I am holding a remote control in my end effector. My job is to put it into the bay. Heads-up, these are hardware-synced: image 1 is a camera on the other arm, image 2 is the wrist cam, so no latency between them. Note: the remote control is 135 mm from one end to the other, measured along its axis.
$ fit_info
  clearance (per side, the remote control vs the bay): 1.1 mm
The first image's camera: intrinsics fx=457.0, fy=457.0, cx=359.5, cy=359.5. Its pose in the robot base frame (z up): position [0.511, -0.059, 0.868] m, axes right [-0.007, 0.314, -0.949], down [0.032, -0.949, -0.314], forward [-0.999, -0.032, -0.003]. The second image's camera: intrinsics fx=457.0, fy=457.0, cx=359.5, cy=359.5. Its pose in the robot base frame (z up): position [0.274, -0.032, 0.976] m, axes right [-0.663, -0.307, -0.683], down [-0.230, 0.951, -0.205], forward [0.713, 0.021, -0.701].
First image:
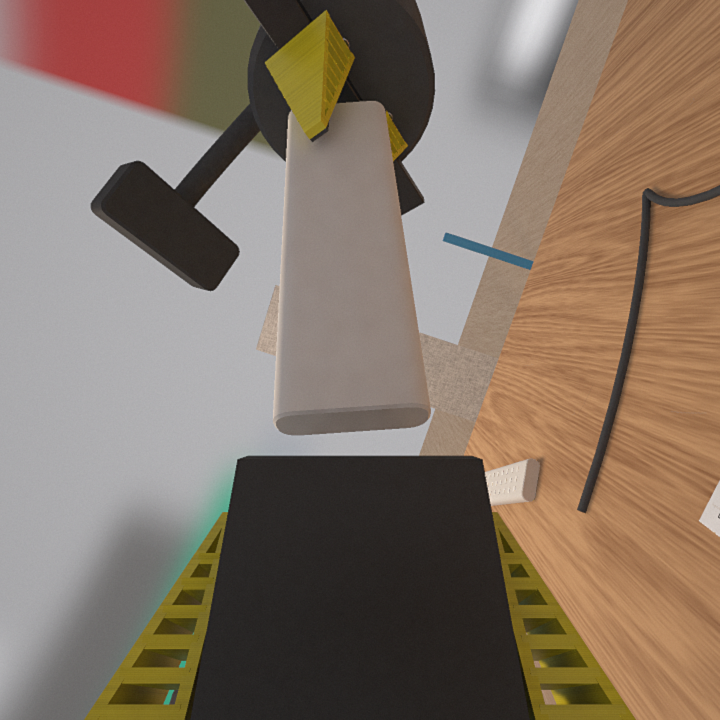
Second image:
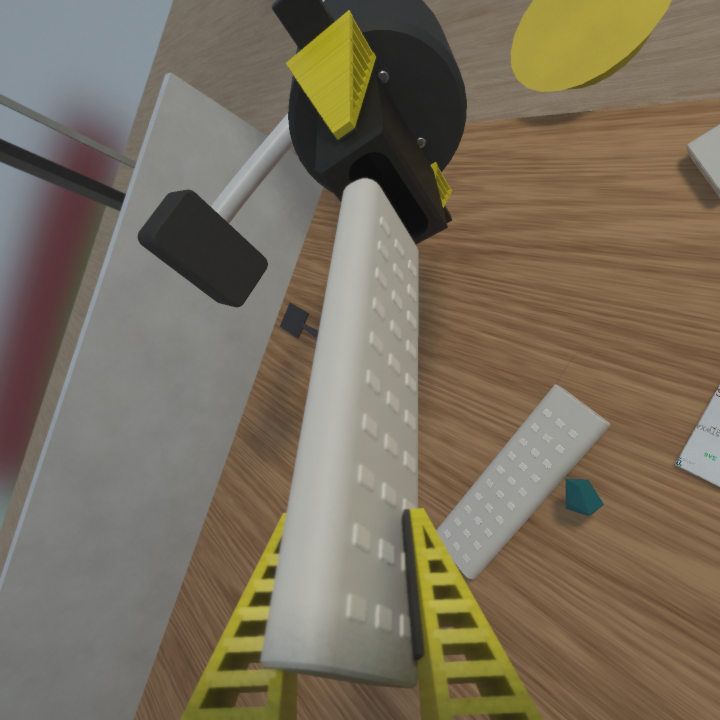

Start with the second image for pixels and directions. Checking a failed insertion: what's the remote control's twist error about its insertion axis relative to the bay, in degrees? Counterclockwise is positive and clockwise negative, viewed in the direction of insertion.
-2.7°
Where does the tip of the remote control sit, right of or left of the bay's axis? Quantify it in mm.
left, 3.9 mm
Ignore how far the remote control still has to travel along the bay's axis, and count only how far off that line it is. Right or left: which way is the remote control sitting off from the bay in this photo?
left
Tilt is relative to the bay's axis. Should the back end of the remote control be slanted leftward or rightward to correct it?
It should be slanted rightward.
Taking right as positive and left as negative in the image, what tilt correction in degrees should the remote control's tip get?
-6.5°
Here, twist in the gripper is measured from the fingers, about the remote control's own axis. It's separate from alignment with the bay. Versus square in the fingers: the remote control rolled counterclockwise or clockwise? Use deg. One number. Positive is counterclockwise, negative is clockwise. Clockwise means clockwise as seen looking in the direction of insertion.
31.4
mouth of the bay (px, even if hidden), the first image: (360, 484)
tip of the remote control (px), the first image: (352, 422)
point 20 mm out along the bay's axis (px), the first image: (360, 411)
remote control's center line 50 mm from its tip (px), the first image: (345, 273)
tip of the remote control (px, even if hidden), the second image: (382, 225)
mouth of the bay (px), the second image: (390, 200)
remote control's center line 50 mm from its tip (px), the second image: (374, 329)
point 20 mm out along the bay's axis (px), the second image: (394, 233)
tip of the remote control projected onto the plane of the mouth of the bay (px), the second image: (380, 201)
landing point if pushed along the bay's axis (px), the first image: (351, 478)
